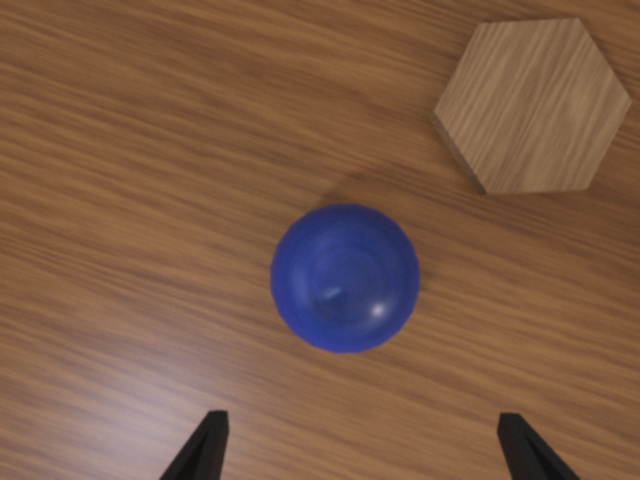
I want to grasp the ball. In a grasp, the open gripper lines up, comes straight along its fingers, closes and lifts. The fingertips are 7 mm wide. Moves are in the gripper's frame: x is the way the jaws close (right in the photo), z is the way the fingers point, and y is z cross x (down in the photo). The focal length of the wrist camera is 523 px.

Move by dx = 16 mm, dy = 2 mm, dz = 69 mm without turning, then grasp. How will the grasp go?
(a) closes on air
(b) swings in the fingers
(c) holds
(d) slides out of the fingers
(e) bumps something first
e

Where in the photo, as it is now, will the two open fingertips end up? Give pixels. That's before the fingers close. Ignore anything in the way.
(301, 291) and (485, 292)

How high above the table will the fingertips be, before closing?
38 mm

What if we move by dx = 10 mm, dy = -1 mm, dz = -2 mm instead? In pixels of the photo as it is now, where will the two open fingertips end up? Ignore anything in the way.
(264, 425) and (539, 428)

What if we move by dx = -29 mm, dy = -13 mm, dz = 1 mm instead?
(112, 375) and (389, 377)

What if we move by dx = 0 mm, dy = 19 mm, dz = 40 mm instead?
(252, 375) and (455, 377)
